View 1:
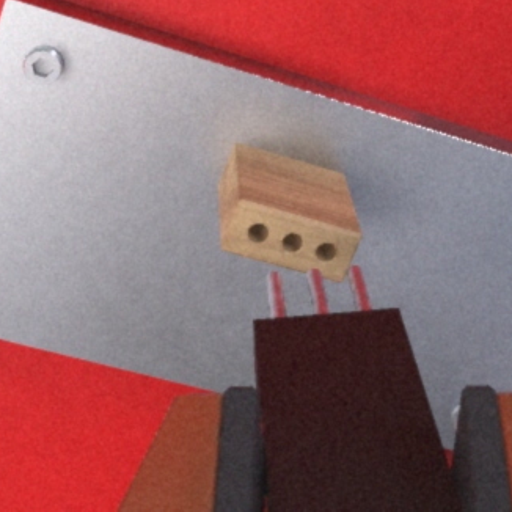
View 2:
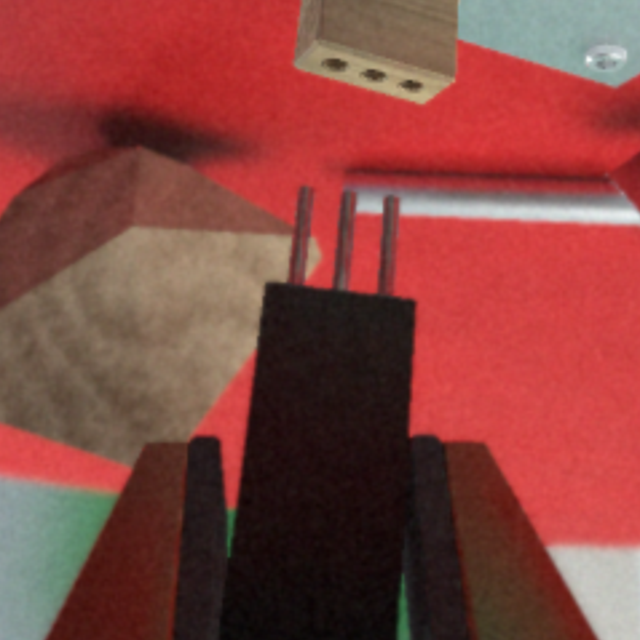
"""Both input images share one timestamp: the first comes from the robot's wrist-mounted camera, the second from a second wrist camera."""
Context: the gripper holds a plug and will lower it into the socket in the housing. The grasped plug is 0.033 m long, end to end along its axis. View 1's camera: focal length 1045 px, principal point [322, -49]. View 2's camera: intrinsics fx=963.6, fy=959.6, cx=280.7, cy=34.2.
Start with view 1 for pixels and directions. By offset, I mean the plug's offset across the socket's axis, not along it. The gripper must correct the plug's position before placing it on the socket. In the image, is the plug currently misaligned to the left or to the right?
To the right

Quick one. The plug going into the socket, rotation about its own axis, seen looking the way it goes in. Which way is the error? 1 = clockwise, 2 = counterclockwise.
2

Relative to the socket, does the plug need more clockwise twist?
Yes.

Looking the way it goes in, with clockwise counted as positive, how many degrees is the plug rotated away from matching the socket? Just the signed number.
-21.7

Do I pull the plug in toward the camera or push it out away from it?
Push it out away from the camera, 2.4 mm.

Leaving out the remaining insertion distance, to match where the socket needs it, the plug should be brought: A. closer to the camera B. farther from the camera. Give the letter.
B
